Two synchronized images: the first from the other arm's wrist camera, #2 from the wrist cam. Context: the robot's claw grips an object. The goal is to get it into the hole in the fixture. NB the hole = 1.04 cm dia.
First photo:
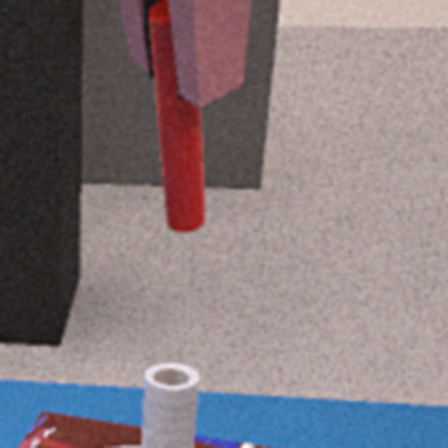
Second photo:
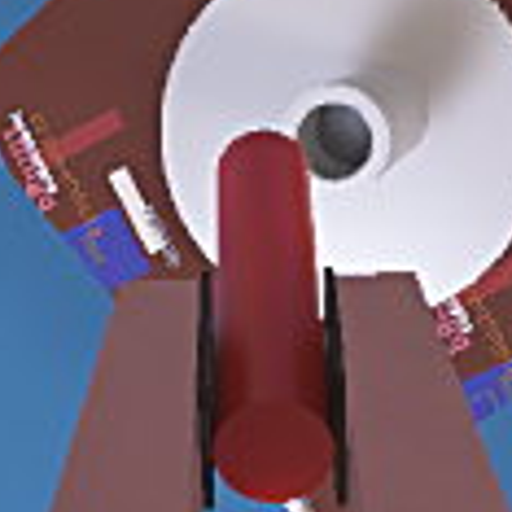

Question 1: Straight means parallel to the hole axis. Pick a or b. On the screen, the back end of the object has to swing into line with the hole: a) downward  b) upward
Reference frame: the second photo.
b

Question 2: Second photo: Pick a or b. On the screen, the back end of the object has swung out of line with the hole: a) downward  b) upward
a

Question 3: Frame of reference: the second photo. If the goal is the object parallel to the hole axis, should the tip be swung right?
yes

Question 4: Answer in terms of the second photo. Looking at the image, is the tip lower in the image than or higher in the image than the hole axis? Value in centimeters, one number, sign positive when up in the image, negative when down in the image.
+0.12

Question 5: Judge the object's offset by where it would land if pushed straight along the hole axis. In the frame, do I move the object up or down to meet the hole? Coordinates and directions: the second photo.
down
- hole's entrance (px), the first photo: (172, 376)
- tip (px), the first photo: (185, 219)
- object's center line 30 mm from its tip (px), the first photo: (179, 119)
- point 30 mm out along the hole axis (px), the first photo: (178, 275)
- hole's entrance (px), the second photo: (333, 141)
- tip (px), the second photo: (263, 172)
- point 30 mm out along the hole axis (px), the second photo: (289, 167)
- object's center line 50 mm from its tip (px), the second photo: (271, 406)
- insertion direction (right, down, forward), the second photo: [0.28, -0.17, 0.94]
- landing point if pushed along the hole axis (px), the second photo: (333, 132)
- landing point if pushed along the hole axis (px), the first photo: (175, 375)
